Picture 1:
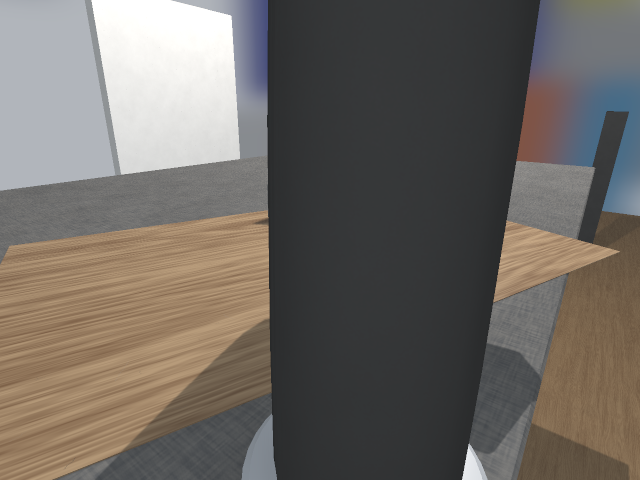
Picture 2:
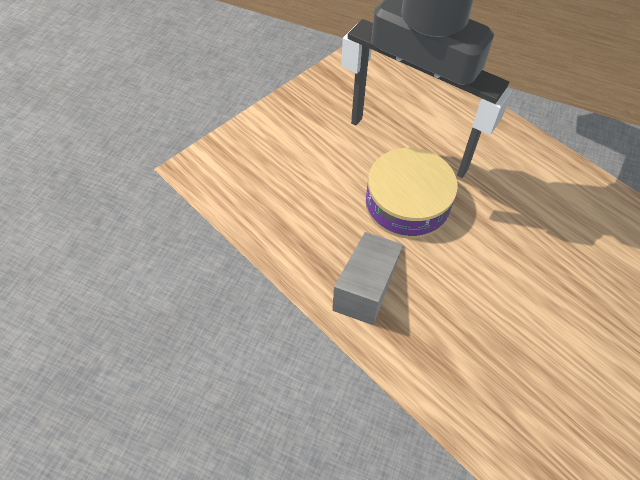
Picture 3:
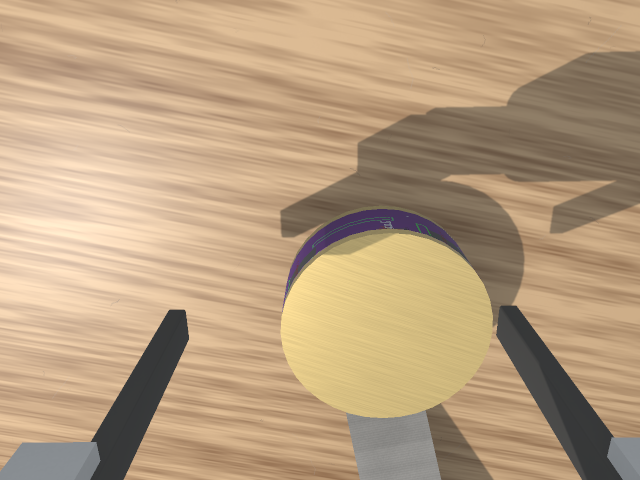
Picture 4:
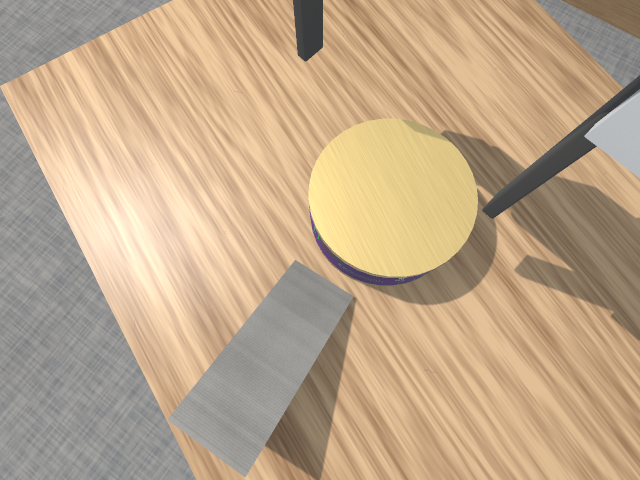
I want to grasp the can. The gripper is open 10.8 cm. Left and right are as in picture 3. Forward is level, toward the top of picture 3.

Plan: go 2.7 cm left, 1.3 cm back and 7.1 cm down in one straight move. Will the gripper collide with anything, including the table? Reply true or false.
true
